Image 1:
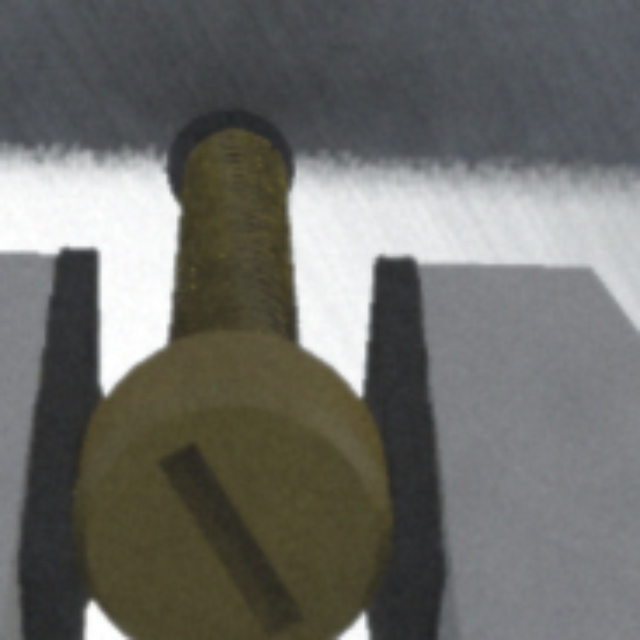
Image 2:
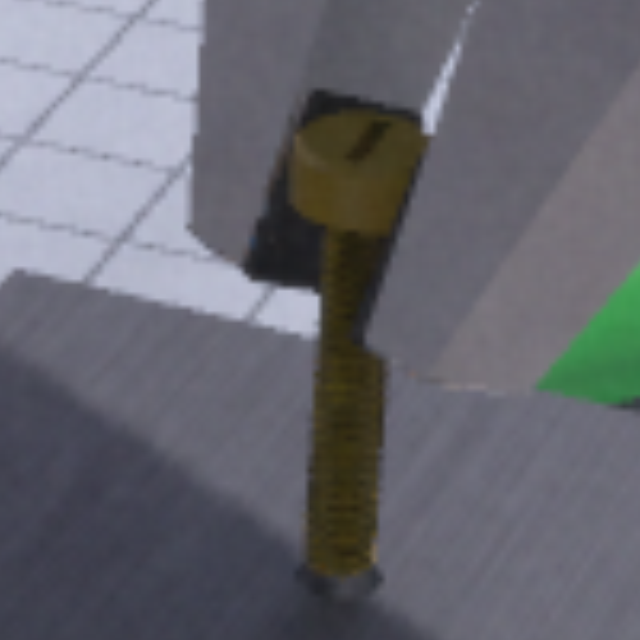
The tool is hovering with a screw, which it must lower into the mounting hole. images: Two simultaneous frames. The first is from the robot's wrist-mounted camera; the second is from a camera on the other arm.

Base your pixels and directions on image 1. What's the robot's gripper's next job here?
It's lined up and straight, so push it straight in.
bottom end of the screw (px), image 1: x=234, y=179
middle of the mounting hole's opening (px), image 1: x=230, y=170
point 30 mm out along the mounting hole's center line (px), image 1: x=226, y=423
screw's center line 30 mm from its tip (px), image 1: x=232, y=440
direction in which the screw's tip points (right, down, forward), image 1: [0.01, -0.19, 0.98]
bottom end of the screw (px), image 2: x=338, y=560
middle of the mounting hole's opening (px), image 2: x=339, y=576
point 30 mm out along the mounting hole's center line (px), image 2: x=362, y=246
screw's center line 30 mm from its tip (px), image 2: x=361, y=228
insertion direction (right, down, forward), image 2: [-0.08, 0.81, 0.58]
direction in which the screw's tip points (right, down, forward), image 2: [-0.08, 0.81, 0.58]
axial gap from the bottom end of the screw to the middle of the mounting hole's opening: 1.4 mm
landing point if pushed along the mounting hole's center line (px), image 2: x=337, y=575
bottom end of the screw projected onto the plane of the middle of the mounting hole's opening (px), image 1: x=234, y=171

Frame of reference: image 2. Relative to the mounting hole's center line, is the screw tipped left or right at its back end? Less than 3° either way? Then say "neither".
neither
